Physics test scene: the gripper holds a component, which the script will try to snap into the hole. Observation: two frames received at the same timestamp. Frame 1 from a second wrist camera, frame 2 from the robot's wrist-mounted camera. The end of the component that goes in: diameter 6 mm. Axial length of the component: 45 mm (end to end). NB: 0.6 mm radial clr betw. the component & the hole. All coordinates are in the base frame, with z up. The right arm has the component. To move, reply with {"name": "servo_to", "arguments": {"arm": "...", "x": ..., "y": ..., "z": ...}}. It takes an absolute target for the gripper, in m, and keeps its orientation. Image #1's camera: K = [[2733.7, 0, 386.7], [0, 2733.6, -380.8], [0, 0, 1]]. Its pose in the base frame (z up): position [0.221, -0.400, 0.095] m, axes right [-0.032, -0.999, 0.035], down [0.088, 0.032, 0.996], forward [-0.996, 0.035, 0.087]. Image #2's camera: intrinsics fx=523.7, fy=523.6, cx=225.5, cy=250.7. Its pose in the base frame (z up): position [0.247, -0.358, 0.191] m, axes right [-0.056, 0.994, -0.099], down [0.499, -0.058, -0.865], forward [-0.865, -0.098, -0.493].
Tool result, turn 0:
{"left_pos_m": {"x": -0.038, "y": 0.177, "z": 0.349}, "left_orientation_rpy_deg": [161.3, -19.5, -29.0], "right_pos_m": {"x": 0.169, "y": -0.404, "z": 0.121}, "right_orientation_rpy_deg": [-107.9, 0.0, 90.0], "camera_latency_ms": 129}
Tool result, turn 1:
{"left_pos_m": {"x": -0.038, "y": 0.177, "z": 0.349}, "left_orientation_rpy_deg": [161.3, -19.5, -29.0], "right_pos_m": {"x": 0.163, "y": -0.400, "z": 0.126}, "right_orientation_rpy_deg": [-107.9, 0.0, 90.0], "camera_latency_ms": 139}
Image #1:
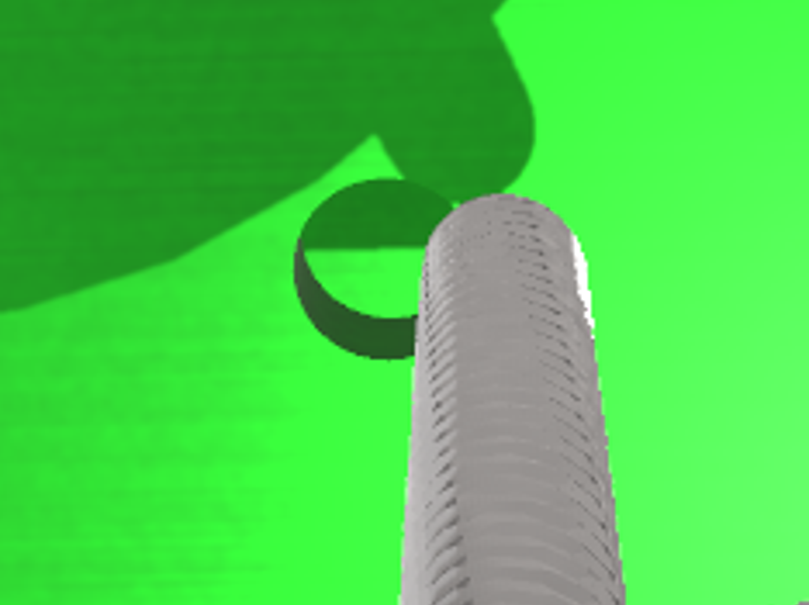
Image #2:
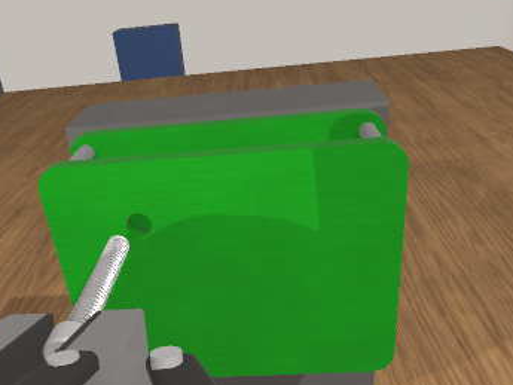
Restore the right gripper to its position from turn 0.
{"name": "servo_to", "arguments": {"arm": "right", "x": 0.169, "y": -0.404, "z": 0.121}}
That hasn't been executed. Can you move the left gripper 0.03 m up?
{"name": "servo_to", "arguments": {"arm": "left", "x": -0.038, "y": 0.177, "z": 0.379}}
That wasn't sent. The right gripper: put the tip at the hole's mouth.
{"name": "servo_to", "arguments": {"arm": "right", "x": 0.156, "y": -0.396, "z": 0.128}}
